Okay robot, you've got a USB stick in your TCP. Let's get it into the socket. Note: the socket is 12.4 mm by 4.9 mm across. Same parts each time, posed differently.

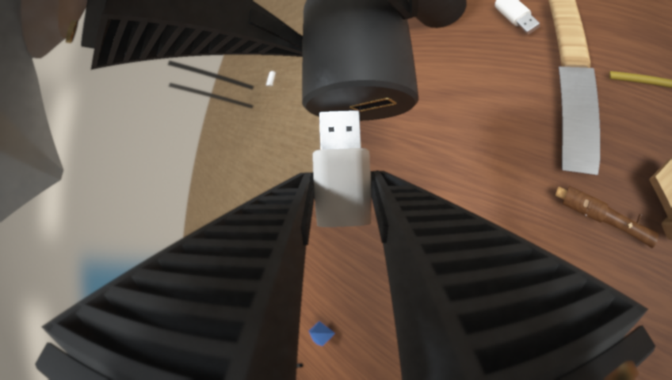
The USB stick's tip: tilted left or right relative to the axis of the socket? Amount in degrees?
Left, 1 deg
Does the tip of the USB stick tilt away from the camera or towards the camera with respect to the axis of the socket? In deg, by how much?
Towards, 1 deg
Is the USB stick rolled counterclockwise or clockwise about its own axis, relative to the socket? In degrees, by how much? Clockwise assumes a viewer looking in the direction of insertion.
Clockwise, 36 deg
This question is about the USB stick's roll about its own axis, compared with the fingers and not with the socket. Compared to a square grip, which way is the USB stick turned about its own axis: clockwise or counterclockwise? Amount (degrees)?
0 deg
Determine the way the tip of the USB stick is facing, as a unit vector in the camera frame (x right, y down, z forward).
[-0.04, -1.00, -0.01]

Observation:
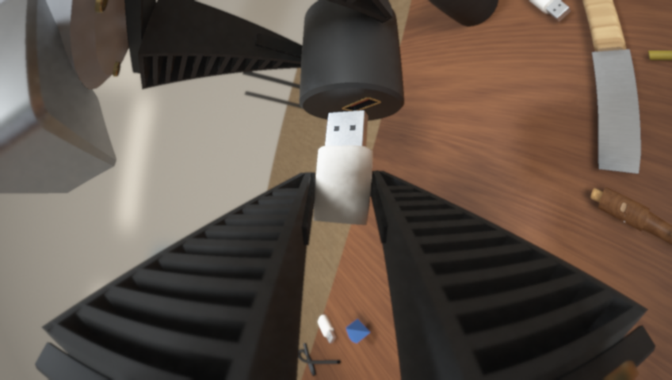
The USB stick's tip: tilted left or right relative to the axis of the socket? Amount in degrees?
Right, 4 deg
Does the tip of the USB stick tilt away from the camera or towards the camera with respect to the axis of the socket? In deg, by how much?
Away, 4 deg
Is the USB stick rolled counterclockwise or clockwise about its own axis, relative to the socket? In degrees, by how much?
Clockwise, 31 deg
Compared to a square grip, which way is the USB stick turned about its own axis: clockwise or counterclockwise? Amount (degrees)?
Counterclockwise, 22 deg
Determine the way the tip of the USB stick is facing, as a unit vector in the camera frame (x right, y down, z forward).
[0.08, -0.99, 0.10]

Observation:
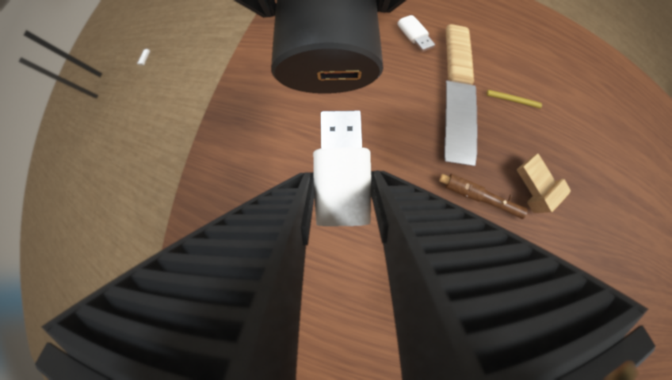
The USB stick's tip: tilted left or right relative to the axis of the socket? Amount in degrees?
0 deg
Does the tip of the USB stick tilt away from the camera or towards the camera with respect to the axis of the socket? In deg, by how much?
0 deg
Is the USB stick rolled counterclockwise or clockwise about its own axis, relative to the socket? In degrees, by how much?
0 deg
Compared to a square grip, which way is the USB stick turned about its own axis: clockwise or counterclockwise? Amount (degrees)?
0 deg
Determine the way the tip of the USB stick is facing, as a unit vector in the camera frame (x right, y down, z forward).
[-0.02, -1.00, 0.01]

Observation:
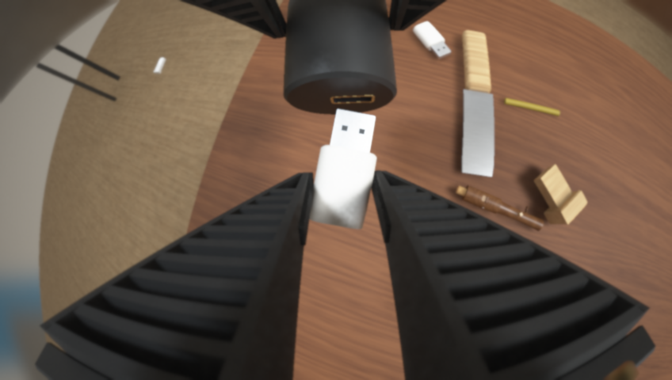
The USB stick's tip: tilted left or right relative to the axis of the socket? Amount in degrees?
Right, 12 deg
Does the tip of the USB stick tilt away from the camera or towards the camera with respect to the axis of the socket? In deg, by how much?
0 deg
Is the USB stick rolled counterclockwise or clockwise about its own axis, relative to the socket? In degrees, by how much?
Clockwise, 6 deg
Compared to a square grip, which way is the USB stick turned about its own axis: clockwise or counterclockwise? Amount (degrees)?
Clockwise, 1 deg
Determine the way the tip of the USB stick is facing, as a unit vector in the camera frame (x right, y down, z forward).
[0.18, -0.98, -0.01]
